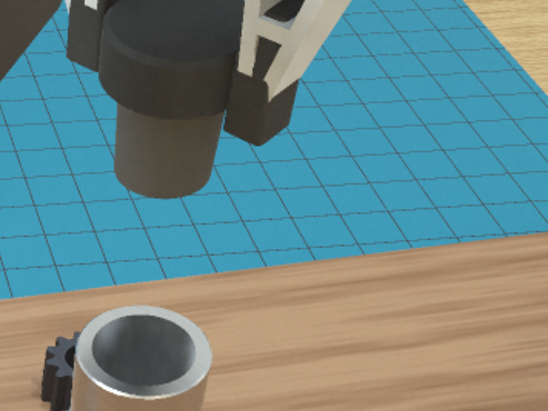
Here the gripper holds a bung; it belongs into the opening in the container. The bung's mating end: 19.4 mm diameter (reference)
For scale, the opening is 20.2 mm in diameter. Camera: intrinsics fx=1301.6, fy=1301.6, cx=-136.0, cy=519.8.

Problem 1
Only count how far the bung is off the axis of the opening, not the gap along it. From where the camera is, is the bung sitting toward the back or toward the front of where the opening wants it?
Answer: back
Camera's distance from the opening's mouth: 26.4 cm
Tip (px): x=162, y=169
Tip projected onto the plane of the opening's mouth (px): x=147, y=280
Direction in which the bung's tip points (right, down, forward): [0.06, 0.63, 0.77]
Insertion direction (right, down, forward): [0.06, 0.63, 0.78]
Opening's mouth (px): x=143, y=349
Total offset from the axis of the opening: 21 mm
